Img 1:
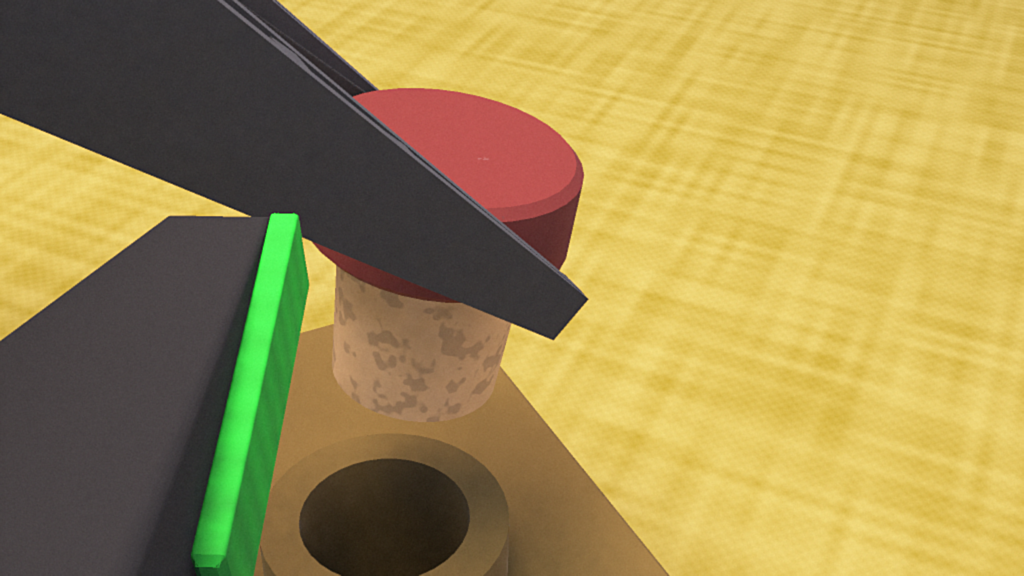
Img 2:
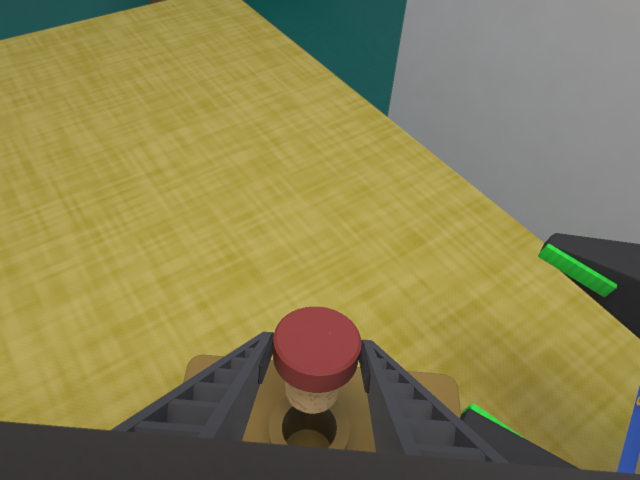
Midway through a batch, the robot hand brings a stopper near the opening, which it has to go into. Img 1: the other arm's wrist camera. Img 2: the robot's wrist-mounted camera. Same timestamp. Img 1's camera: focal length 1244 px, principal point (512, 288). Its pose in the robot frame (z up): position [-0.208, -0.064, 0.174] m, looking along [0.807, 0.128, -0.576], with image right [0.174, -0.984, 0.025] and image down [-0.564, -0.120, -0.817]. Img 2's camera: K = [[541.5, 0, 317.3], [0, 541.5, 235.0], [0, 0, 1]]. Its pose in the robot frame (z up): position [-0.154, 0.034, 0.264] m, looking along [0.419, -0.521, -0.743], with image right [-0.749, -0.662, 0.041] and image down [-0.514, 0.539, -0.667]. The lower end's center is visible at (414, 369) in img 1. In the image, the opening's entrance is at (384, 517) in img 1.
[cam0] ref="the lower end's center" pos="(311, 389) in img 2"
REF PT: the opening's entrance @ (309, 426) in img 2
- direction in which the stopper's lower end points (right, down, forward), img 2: [-0.07, 0.77, 0.64]
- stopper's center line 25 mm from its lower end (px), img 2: (316, 345)

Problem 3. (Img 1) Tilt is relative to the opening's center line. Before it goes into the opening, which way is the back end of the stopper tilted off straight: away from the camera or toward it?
The back end is tilted 1.9° away from the camera.
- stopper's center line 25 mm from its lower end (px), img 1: (444, 178)
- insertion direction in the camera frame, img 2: [-0.04, 0.67, 0.74]
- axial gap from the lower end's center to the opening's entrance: 22 mm
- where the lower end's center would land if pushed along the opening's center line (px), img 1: (417, 504)
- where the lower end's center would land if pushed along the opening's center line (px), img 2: (309, 415)
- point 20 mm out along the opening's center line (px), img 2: (311, 403)

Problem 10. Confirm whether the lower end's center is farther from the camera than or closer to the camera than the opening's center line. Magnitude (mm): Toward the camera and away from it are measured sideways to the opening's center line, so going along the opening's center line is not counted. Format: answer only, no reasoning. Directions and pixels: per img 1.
farther, 2 mm

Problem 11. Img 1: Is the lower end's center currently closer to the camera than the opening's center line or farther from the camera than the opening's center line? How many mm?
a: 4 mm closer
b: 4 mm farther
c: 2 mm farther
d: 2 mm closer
c

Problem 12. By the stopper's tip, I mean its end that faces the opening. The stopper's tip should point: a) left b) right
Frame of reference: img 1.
b

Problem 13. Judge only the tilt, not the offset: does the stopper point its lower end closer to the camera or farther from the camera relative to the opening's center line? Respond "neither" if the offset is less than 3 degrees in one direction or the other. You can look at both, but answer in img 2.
closer

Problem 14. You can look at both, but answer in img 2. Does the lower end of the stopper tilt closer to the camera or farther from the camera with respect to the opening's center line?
closer

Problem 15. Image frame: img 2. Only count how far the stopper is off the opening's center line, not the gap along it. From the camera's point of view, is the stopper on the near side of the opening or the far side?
The far side.

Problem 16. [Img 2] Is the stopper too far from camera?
Yes
